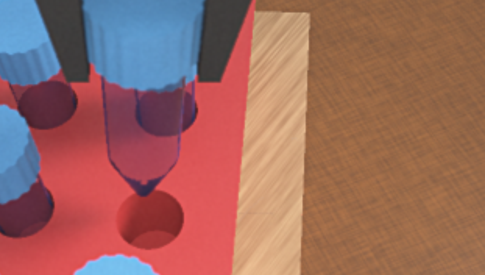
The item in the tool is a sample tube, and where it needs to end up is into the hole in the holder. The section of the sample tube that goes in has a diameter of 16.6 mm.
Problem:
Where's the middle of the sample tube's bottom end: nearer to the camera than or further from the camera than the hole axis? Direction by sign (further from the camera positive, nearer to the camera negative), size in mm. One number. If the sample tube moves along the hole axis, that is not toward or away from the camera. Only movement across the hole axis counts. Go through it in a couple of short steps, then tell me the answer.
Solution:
Leading end at (143, 190), hole at (149, 218)
Gap along the axis ≈ 9.5 mm
Pushed straight in, it lands at (146, 209)
Its miss has a component of 9.8 px further from the camera
Scale that way ≈ 3.27 px/mm
Offset = 9.8 / 3.27 = 3.0 mm
Answer: 3.0

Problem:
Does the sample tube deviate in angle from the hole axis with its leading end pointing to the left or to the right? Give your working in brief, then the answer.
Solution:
Leading end at (143, 190)
50 mm back along its center line: (143, 16)
If it were straight, that would be at (118, 32)
The difference has a component of 27.1 px to the right
At about 5.81 px/mm, that's 27.1 / 5.81 = 4.7 mm
Its top leans asin(4.7 / 50) = 5° that way, so its leading end points to the left
Answer: left

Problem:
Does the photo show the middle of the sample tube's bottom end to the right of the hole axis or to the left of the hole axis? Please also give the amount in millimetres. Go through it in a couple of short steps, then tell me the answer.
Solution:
Leading end at (143, 190), hole at (149, 218)
Gap along the axis ≈ 9.5 mm
Pushed straight in, it lands at (146, 209)
Its miss has a component of 2.0 px to the left
Scale that way ≈ 3.75 px/mm
Offset = 2.0 / 3.75 = 0.5 mm
Answer: 0.5 mm left

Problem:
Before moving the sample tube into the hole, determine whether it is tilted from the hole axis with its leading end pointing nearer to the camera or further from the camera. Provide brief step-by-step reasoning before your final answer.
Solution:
Leading end at (143, 190)
50 mm back along its center line: (143, 16)
If it were straight, that would be at (118, 32)
The difference has a component of 13.3 px further from the camera
At about 4.3 px/mm, that's 13.3 / 4.3 = 3.1 mm
Its top leans asin(3.1 / 50) = 4° that way, so its leading end points nearer to the camera
Answer: nearer
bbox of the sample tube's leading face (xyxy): [135, 183, 151, 196]
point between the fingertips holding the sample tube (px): (143, 71)
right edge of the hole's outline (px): (183, 213)
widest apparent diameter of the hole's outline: 68 px
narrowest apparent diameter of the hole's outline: 60 px
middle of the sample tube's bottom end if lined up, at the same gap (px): (147, 200)
